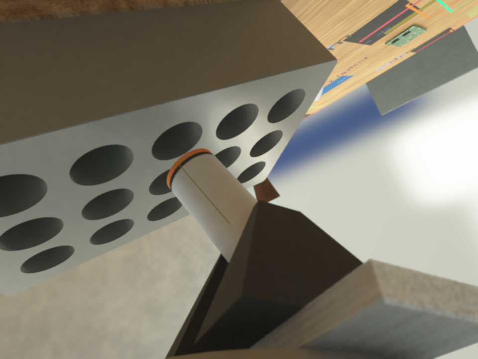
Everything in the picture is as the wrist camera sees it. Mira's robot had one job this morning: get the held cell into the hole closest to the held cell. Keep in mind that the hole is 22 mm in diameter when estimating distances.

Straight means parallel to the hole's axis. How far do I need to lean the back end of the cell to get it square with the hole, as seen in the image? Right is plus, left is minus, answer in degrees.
-7°

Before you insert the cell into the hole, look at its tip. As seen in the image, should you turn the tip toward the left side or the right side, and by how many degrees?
The right side, 7 degrees

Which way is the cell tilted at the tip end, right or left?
Left

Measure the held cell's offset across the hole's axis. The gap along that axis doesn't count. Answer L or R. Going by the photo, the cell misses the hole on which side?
L

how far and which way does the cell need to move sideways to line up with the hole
1.7 mm right

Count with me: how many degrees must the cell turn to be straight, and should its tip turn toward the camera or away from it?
9 degrees, toward the camera.

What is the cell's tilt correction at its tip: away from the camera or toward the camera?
The tip needs 9° toward the camera.

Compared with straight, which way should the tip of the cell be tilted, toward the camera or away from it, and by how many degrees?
Toward the camera, 9°

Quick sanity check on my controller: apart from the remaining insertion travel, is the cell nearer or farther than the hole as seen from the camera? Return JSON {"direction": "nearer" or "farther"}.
{"direction": "farther"}
